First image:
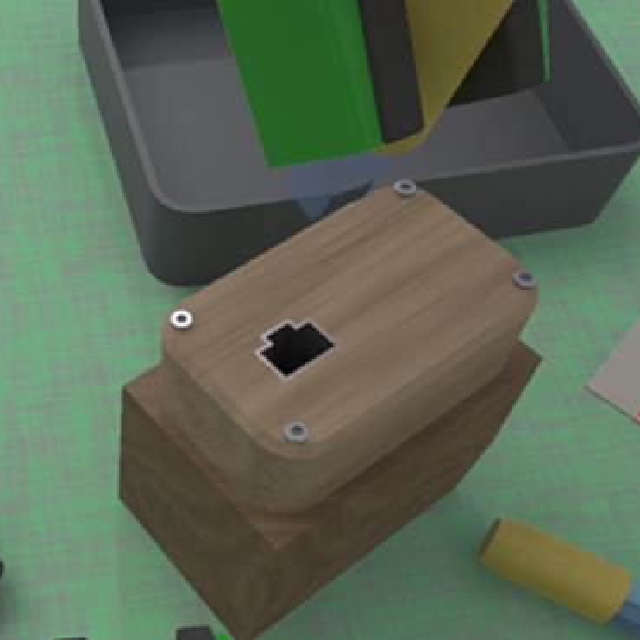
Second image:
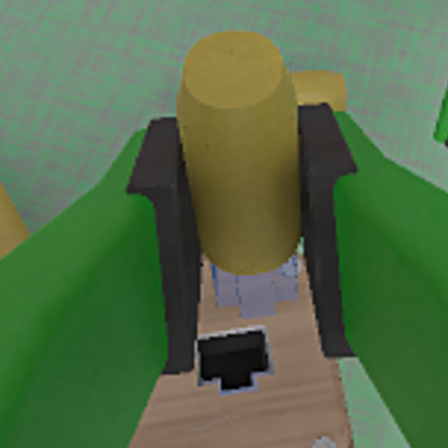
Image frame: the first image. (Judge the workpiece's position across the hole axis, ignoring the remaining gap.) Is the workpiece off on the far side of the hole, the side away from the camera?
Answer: No
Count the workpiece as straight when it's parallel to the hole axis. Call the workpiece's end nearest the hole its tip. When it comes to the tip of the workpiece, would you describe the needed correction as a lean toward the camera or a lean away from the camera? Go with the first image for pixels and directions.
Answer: Toward
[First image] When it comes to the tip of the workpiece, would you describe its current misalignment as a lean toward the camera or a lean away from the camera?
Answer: Away
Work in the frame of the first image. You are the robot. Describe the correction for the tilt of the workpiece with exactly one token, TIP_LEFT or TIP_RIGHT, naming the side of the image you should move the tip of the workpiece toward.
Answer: TIP_RIGHT
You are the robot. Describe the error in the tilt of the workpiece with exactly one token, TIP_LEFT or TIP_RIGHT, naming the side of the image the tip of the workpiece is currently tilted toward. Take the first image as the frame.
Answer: TIP_LEFT
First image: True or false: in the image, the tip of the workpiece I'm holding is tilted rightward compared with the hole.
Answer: False
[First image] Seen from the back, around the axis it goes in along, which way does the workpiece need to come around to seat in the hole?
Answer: Counterclockwise
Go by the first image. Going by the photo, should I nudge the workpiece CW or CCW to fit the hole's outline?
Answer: Nudge it 5° CCW.
